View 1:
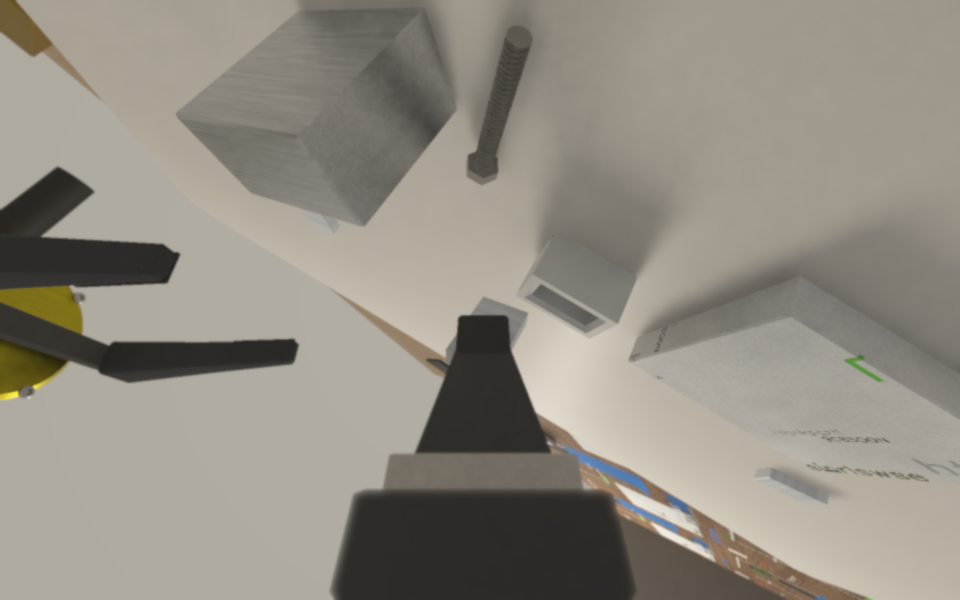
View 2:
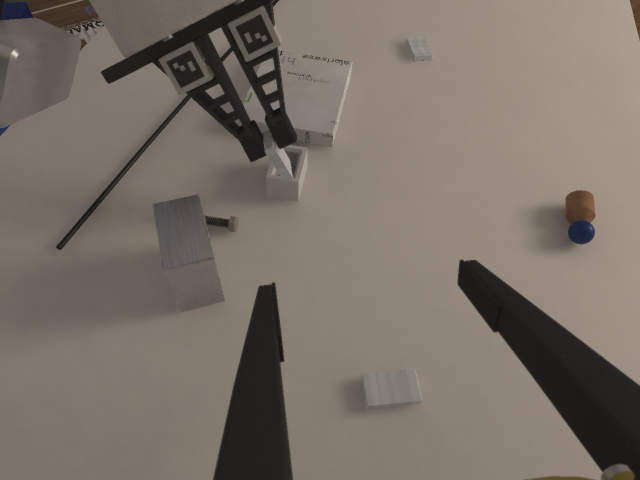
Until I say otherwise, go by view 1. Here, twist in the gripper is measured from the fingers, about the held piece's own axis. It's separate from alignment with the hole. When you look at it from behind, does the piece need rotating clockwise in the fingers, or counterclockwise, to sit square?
counterclockwise

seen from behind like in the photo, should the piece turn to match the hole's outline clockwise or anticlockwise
clockwise

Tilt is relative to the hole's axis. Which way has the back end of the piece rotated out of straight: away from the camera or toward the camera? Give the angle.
Toward the camera, 22°

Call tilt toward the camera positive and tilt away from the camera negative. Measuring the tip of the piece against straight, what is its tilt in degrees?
-22°

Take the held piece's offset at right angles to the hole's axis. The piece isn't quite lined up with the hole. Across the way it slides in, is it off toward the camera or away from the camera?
away

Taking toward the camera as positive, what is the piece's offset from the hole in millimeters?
-1.3 mm

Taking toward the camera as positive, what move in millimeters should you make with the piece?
1.3 mm

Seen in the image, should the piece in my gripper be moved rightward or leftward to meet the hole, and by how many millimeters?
Rightward, 15.0 mm

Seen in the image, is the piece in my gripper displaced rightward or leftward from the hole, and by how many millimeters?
Leftward, 15.0 mm

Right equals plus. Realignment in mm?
15.0 mm
